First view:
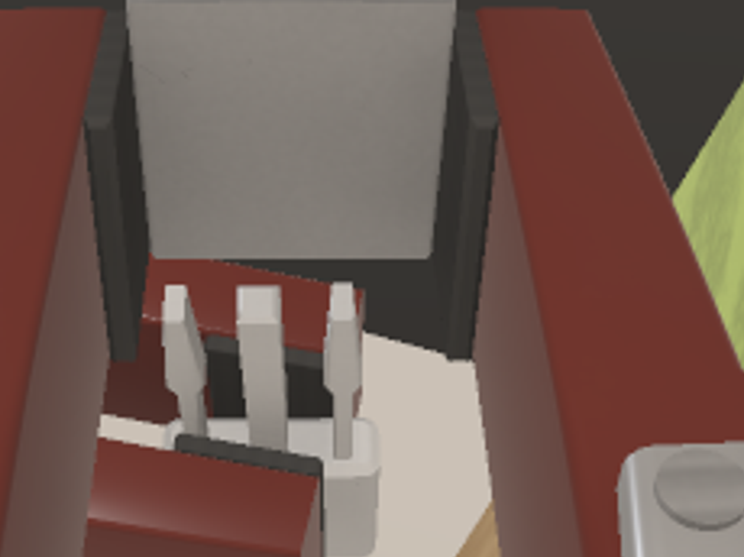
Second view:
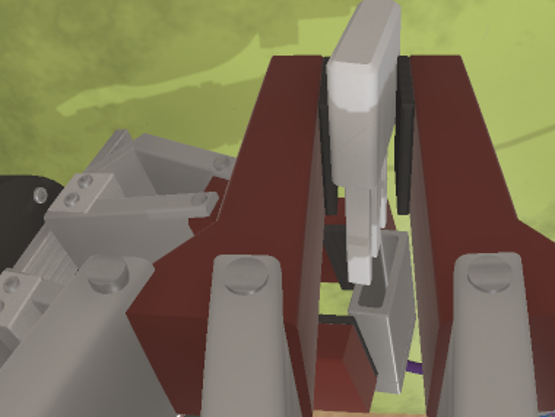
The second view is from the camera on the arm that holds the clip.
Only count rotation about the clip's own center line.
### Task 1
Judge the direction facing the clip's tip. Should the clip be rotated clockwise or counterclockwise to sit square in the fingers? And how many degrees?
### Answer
Clockwise, 12°
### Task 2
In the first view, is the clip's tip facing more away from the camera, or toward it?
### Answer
Toward
